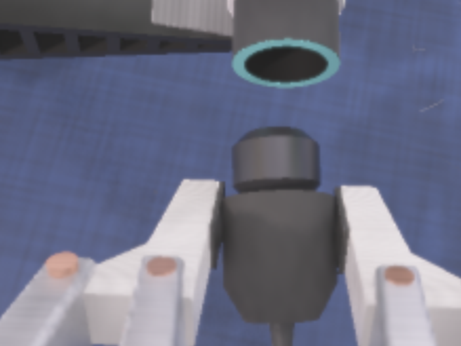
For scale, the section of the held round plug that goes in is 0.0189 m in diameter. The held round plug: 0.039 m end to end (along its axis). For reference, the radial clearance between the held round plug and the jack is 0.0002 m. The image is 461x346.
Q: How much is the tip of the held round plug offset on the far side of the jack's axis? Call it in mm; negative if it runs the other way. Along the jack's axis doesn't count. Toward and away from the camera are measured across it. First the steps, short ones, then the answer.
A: Tip at [275, 135], jack at [286, 65]
Gap along the axis ≈ 17.4 mm
Pushed straight in, it lands at [275, 60]
Its miss has a component of 5.3 px closer to the camera
Scale that way ≈ 1.97 px/mm
Offset = 5.3 / 1.97 = 2.7 mm
=> -2.7
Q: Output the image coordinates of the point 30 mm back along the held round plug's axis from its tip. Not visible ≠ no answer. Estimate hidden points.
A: [280, 276]
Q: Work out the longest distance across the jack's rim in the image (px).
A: 84 px
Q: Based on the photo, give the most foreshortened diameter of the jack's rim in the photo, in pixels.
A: 37 px
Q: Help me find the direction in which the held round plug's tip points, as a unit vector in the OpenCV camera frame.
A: [-0.03, -0.98, 0.17]
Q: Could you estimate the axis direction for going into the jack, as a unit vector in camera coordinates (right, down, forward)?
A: [0.00, -0.98, 0.21]
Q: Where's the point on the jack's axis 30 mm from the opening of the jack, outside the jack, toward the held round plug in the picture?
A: [286, 194]
